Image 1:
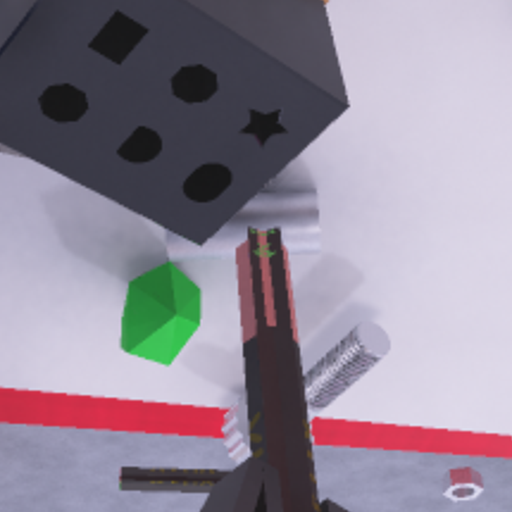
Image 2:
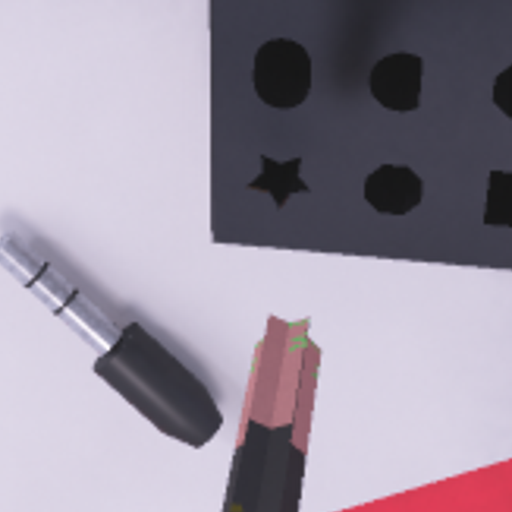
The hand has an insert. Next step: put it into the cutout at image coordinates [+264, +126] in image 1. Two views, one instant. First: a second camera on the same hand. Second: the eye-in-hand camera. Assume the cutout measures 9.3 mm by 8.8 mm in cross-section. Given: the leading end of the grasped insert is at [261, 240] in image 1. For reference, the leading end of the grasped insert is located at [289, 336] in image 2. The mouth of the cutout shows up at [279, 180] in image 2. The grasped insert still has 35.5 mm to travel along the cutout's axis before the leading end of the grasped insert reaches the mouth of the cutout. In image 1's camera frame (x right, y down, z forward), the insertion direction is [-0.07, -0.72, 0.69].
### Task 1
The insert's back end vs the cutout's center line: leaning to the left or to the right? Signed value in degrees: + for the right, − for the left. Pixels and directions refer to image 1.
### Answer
-1.2

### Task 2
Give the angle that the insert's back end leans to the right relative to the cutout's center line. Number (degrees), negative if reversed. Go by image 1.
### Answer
-1.2

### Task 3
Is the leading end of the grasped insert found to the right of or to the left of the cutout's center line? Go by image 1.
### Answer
Left

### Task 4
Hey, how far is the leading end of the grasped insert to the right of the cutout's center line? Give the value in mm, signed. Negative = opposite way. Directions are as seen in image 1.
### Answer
-3

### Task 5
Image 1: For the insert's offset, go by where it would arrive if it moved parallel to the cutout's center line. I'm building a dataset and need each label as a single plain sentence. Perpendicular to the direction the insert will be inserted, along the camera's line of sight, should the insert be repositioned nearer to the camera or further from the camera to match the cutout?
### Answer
It should be repositioned further from the camera.
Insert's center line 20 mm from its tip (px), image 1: [271, 333]
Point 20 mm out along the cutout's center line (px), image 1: [275, 197]
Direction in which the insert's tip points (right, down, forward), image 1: [-0.04, -0.71, 0.70]
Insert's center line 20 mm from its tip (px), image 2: [271, 439]
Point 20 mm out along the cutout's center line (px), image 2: [259, 255]
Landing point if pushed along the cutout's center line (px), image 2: [320, 192]
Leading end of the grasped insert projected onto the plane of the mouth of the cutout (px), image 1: [243, 106]

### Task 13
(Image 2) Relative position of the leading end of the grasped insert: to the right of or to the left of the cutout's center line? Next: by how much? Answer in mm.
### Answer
6 mm right

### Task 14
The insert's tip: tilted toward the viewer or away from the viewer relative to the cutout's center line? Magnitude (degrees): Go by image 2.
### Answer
0.4° away

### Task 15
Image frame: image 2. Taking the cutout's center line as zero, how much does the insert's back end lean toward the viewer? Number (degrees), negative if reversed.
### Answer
+0.4

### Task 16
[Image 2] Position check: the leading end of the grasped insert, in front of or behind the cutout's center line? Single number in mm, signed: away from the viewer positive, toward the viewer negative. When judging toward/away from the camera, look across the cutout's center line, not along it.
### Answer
0
